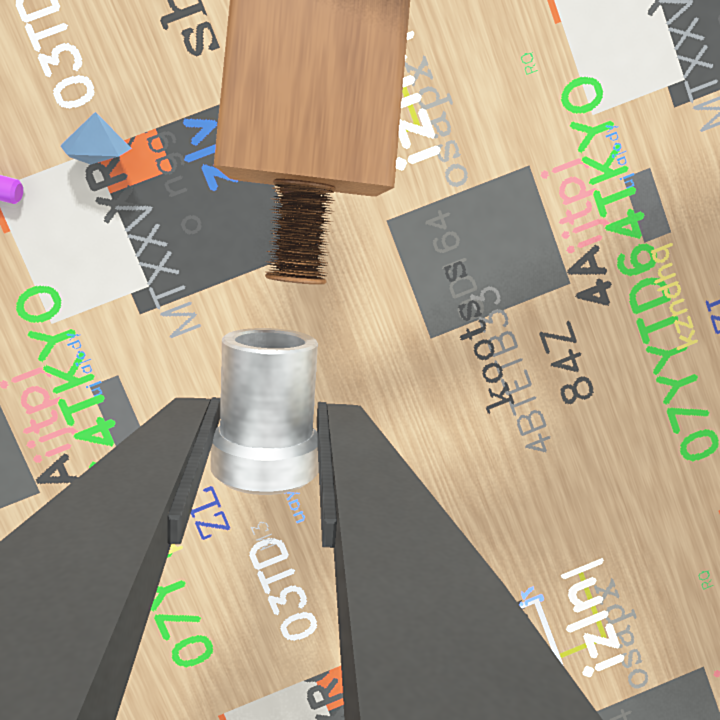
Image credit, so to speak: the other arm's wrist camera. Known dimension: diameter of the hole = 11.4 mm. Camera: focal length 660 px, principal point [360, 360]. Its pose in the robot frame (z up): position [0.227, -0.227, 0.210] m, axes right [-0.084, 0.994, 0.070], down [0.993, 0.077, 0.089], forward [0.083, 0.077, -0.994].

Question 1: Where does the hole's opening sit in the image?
[270, 338]
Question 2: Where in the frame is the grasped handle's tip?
[295, 281]
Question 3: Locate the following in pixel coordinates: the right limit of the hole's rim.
[305, 340]
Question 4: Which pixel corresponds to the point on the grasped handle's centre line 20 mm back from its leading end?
[307, 148]
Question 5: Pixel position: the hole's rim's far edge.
[271, 330]
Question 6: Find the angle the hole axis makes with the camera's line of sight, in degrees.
75.7 deg
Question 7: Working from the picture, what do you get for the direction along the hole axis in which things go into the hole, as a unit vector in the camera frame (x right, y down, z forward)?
[-0.07, 0.96, 0.27]
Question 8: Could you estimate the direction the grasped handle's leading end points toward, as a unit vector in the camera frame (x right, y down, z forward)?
[-0.11, 0.98, 0.18]
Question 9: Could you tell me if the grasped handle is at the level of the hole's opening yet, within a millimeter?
No
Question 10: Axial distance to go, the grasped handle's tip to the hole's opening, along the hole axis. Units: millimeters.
10.0 mm
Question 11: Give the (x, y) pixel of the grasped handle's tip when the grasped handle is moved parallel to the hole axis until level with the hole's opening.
[292, 343]
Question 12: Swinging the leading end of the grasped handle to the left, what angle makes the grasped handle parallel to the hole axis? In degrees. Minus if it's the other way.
-2.5
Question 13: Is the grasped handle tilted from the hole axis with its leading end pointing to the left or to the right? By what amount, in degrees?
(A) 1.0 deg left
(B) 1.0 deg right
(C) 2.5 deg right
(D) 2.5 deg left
D
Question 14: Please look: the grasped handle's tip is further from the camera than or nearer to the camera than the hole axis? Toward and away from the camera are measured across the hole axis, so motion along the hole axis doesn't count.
Nearer
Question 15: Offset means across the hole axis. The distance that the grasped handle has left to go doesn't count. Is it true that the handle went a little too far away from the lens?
No
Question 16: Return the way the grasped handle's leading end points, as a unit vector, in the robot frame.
[1.00, -0.02, -0.10]
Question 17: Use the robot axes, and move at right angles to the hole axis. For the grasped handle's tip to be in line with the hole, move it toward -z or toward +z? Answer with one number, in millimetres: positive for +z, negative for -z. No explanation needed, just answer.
-2.1
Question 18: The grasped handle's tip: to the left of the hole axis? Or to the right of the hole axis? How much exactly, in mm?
Right, 3.6 mm
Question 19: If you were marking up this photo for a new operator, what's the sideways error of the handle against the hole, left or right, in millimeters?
Right, 3.6 mm
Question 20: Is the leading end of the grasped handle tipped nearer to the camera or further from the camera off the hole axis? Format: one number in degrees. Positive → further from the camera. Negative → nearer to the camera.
-5.3
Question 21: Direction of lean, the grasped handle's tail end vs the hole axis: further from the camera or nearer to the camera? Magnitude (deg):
Further, 5.3 deg
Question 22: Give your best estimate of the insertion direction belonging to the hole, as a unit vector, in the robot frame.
[0.98, 0.02, -0.19]
